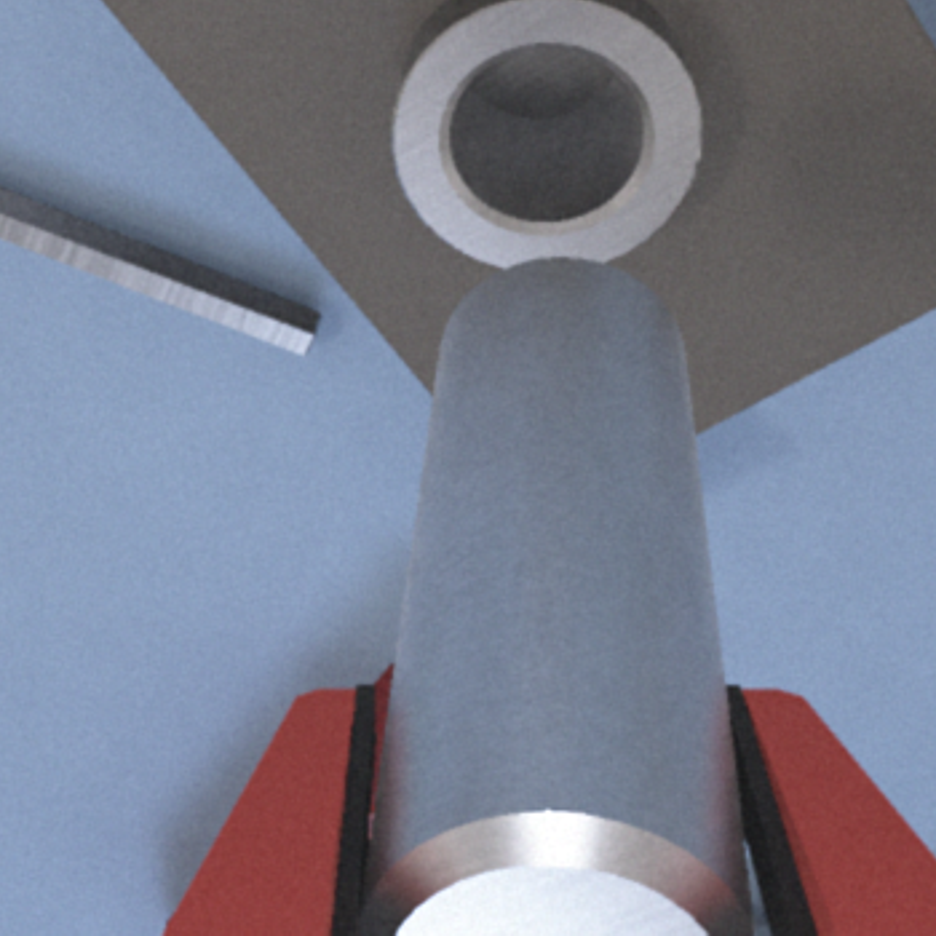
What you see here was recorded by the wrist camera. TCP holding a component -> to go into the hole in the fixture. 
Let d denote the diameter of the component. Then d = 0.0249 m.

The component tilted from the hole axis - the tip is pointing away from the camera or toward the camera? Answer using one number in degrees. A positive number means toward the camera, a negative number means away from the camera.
-3

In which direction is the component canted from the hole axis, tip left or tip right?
right

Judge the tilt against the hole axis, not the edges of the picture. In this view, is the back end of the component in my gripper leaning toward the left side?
Yes

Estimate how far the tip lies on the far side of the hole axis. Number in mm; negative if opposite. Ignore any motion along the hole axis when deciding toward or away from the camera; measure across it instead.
0

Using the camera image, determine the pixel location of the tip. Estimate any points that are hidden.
(562, 355)

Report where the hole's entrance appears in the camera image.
(546, 142)

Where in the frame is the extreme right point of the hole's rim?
(644, 134)

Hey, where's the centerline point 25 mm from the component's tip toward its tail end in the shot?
(560, 506)

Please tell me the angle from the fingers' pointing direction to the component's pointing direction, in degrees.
12

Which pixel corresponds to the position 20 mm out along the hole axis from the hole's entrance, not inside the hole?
(552, 217)

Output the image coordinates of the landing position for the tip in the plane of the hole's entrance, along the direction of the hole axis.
(545, 142)

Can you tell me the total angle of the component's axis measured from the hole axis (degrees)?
4
